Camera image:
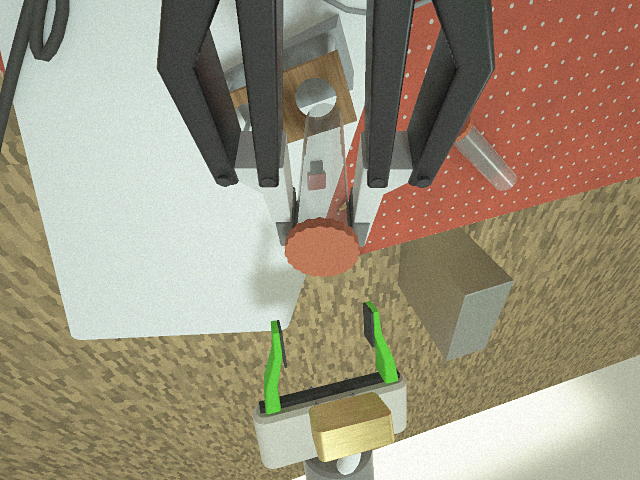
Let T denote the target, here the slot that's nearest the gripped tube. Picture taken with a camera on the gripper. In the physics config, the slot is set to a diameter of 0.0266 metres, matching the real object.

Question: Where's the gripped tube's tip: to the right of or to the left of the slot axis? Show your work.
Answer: Tip at (324, 121), slot at (315, 100)
Gap along the axis ≈ 1.6 mm
Pushed straight in, it lands at (324, 120)
Its miss has a component of 9.7 px to the right
Scale that way ≈ 1.55 px/mm
Offset = 9.7 / 1.55 = 6.3 mm
Final answer: right
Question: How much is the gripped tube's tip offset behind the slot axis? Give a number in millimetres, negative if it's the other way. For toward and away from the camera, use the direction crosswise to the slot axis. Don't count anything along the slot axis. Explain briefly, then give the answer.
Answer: Tip at (324, 121), slot at (315, 100)
Gap along the axis ≈ 1.6 mm
Pushed straight in, it lands at (324, 120)
Its miss has a component of 19.6 px away from the viewer
Scale that way ≈ 1.53 px/mm
Offset = 19.6 / 1.53 = 12.8 mm
Final answer: 12.8
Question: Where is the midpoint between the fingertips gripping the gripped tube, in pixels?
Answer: (322, 228)
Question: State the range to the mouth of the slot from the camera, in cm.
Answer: 22.5 cm
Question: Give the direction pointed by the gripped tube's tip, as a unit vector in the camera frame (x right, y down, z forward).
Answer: [0.03, -0.72, 0.69]
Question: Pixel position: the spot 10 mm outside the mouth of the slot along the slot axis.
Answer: (314, 106)
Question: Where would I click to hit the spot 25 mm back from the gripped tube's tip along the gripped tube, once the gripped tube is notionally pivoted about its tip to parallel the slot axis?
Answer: (323, 140)
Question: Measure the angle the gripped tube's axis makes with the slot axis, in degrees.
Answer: 0°
